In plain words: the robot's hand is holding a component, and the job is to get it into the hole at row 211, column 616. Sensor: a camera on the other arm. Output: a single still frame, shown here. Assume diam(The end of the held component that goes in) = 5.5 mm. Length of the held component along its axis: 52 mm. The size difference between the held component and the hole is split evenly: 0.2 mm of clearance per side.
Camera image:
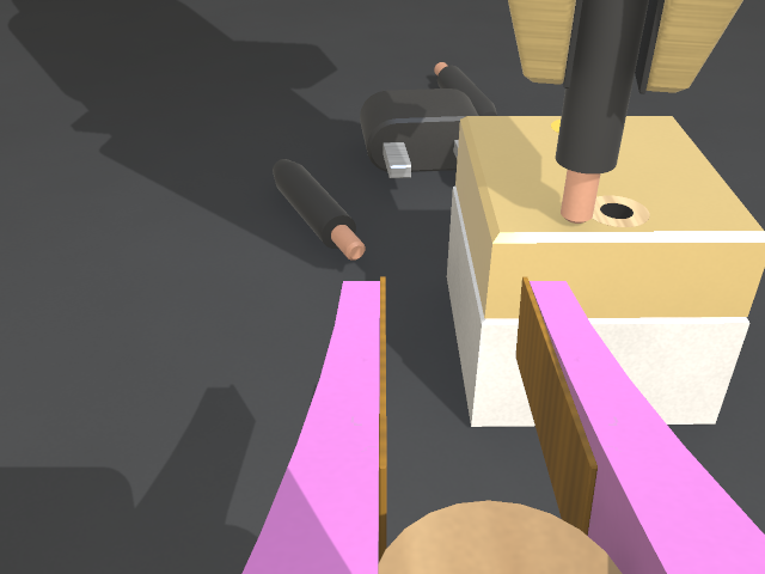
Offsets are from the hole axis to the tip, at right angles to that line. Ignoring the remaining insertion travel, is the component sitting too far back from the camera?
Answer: No.
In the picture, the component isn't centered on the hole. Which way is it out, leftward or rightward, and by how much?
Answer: Leftward, 6.6 mm
